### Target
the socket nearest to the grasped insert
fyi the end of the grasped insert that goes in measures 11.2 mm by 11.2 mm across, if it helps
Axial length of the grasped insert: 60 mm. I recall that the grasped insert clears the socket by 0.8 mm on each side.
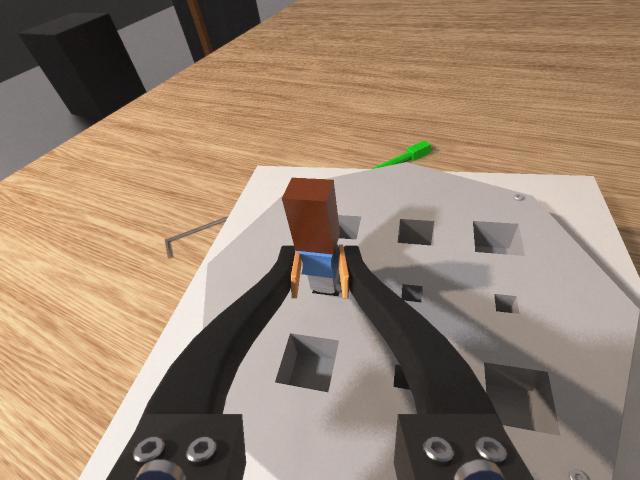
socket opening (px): [327, 283]
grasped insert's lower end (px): [326, 288]
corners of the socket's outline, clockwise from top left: [318, 271], [343, 274], [338, 296], [311, 293]
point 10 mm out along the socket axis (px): [325, 270]
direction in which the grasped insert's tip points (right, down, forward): [0.13, 0.68, 0.72]
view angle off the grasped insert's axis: 36°
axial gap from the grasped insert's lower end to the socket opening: 0.1 mm
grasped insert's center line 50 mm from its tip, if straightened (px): [312, 209]
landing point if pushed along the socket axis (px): [326, 288]

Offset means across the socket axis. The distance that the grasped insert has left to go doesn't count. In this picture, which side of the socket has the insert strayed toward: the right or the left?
It has strayed toward the left.

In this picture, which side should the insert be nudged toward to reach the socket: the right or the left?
It should be nudged toward the right.

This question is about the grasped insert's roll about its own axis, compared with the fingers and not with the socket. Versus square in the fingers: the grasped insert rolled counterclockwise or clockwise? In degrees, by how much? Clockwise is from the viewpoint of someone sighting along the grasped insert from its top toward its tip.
clockwise, 14°

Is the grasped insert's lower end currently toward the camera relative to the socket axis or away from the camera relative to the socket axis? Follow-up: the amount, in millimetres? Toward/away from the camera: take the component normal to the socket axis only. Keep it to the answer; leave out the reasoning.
toward, 2.8 mm

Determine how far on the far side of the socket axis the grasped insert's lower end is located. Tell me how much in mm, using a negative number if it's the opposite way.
-2.8

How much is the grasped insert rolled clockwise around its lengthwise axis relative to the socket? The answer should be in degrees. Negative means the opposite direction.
1

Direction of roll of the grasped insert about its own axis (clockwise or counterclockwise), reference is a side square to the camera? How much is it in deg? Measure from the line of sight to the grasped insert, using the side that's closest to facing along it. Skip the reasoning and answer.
clockwise, 22°

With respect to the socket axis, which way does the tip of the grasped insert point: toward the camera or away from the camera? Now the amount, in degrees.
0°
